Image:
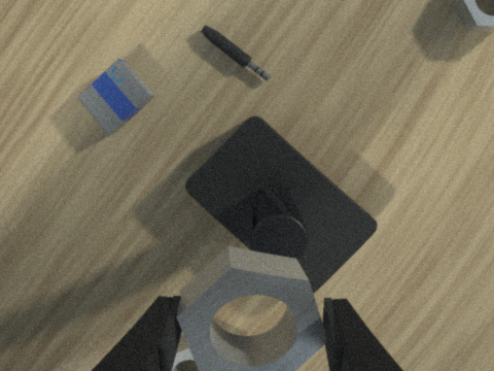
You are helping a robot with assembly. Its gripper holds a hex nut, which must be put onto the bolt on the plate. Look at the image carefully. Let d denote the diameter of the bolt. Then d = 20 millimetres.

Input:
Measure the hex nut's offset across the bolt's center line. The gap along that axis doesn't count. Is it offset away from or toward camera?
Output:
Away
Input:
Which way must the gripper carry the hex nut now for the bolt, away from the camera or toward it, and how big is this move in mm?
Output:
Toward the camera, 8.7 mm.
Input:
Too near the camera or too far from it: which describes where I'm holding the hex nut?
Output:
Too far from it.
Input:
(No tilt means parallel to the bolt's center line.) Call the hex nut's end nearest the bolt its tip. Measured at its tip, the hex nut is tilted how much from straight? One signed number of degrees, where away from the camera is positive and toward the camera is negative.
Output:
-2.2°
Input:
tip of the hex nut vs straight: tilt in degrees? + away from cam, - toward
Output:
-2.2°
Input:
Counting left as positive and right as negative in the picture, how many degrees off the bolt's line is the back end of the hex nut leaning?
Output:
-6.4°
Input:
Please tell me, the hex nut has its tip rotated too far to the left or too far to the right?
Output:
Too far to the left.
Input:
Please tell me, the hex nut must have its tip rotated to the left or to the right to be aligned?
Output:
To the right.
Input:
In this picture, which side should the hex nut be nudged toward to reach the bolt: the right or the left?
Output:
It should be nudged toward the right.
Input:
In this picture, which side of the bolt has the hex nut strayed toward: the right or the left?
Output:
It has strayed toward the left.
